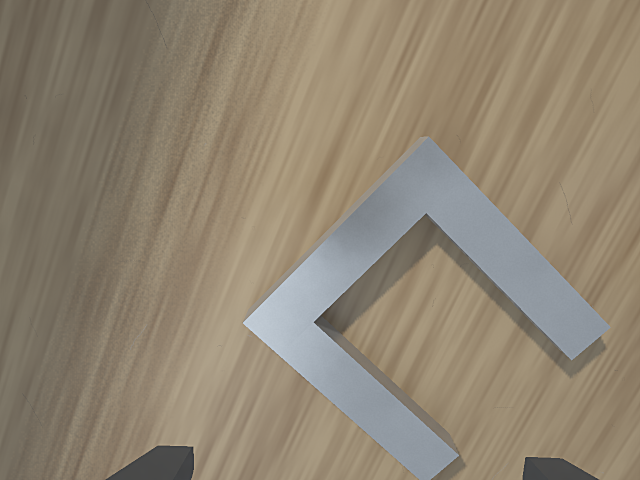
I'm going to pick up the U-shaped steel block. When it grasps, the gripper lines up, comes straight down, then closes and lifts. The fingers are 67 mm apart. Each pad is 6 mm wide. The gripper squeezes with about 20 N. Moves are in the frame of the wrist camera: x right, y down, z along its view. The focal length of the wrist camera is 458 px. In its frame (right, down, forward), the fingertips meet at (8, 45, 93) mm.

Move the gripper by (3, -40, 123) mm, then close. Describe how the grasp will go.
It slips out of the fingers as they lift.
